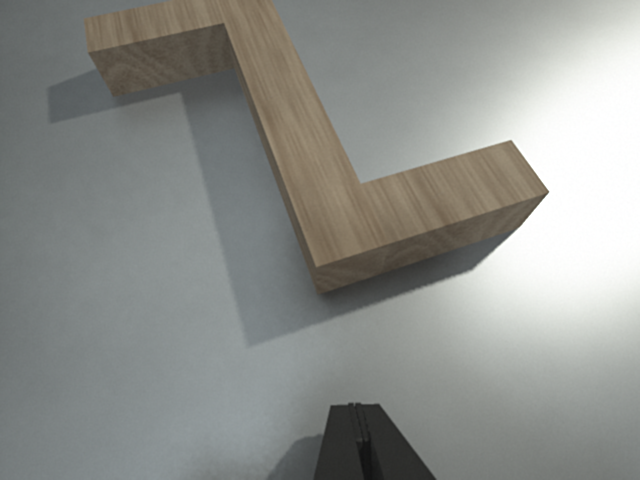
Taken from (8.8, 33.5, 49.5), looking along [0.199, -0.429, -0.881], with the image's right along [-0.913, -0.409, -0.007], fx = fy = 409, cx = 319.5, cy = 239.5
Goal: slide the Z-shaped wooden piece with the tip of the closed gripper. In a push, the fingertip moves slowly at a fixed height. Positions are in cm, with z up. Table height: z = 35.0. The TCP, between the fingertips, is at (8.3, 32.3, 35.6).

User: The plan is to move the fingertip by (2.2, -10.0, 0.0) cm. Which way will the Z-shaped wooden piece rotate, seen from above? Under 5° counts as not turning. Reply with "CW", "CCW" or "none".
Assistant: CCW
